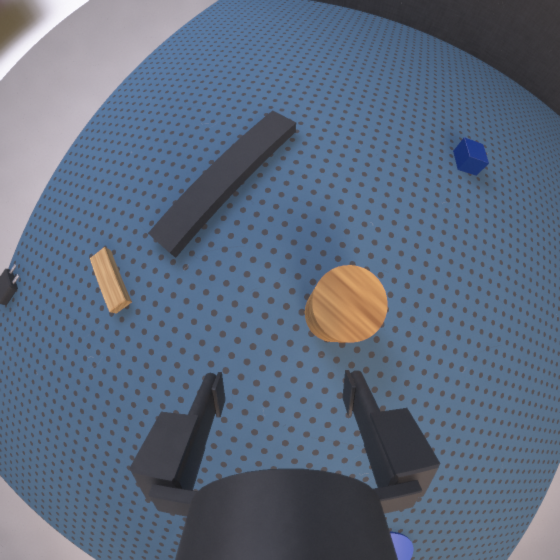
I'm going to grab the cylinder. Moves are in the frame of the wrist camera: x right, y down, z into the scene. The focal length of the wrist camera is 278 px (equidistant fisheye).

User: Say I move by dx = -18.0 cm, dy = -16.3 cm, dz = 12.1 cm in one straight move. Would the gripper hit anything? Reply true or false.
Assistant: false

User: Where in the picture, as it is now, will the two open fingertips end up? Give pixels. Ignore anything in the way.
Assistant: [99, 191] and [147, 184]

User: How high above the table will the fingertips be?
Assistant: 1.5 cm

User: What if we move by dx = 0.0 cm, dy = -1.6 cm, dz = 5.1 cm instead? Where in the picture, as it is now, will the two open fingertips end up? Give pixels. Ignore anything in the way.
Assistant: [236, 339] and [328, 338]

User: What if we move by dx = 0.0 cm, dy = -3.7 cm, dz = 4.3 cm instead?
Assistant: [234, 312] and [331, 310]

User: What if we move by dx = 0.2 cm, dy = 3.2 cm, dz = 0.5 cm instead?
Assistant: [232, 430] and [342, 428]

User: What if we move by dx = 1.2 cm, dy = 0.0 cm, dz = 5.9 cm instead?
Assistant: [254, 358] and [341, 355]
